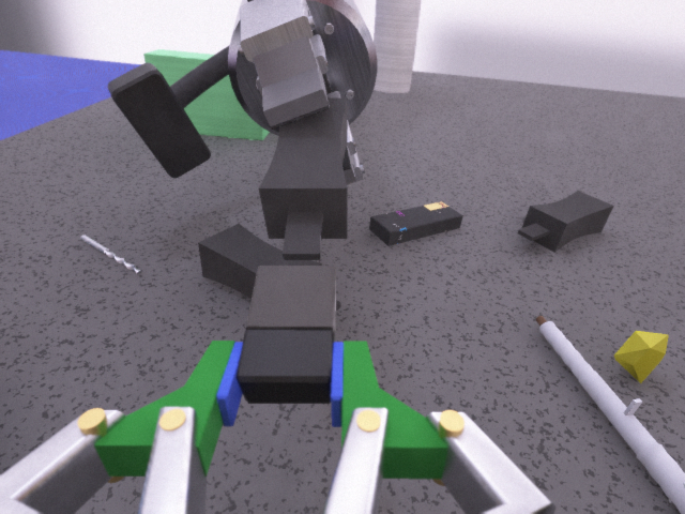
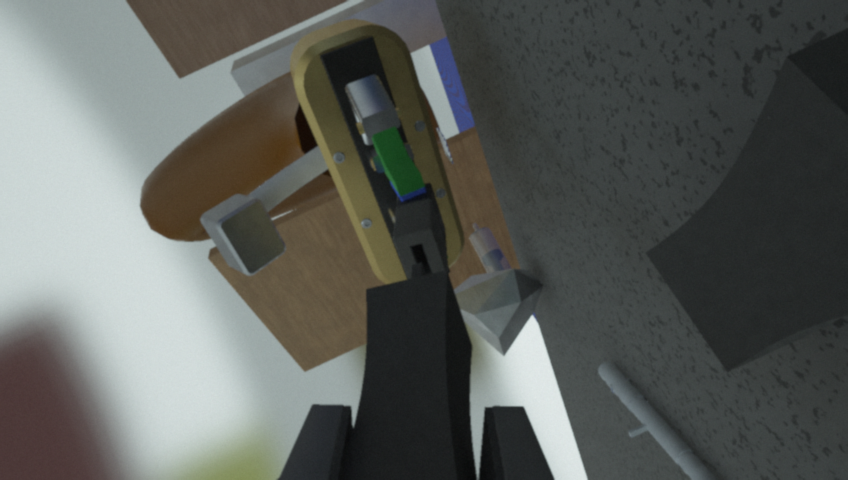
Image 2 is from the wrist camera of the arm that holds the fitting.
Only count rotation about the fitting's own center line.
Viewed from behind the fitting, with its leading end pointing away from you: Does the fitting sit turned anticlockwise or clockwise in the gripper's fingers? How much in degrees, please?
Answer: Anticlockwise, 17 degrees
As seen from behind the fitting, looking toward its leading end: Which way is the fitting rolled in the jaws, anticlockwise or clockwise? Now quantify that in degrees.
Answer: Anticlockwise, 17 degrees
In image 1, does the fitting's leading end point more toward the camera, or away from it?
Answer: Toward
